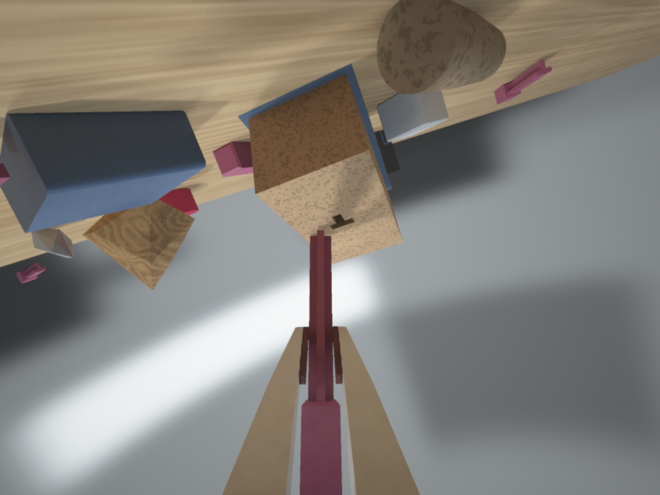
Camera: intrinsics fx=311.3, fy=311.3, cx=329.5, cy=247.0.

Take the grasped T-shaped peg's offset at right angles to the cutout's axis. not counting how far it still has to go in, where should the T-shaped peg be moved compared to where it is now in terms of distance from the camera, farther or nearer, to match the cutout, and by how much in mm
nearer, 6.0 mm
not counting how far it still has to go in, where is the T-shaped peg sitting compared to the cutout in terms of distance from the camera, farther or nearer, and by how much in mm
farther, 6.0 mm
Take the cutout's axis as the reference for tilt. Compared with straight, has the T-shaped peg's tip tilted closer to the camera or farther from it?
Closer to the camera.
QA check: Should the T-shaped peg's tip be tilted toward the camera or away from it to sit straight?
The tip should be tilted 2.2° away from the camera.
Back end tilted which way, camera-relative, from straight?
Away from the camera.
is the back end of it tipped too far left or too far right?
left
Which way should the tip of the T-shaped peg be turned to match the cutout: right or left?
Left
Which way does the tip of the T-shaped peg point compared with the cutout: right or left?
Right
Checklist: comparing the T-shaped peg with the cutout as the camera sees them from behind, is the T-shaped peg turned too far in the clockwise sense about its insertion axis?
Yes
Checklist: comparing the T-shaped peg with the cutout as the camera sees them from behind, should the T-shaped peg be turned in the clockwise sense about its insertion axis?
No
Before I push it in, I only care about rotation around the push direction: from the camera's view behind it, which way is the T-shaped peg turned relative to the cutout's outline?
Clockwise
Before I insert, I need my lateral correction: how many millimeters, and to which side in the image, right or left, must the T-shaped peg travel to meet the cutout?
8.7 mm, right
